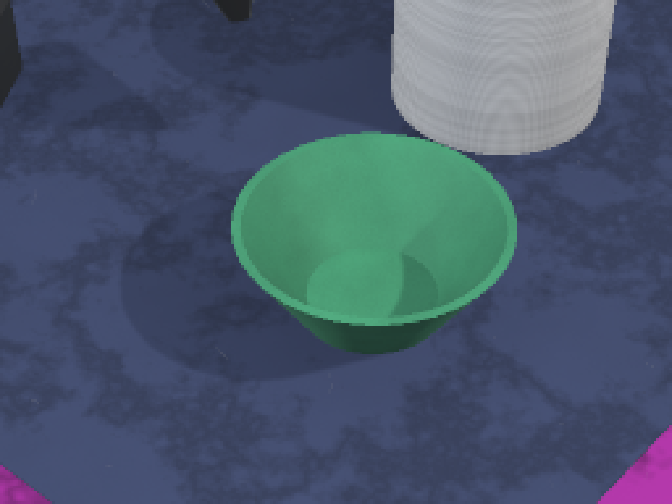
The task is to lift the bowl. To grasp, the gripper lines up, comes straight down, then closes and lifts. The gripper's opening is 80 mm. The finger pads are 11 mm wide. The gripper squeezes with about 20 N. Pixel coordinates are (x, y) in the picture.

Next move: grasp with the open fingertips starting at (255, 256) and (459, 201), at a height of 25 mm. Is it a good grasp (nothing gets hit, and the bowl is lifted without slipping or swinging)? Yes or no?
No
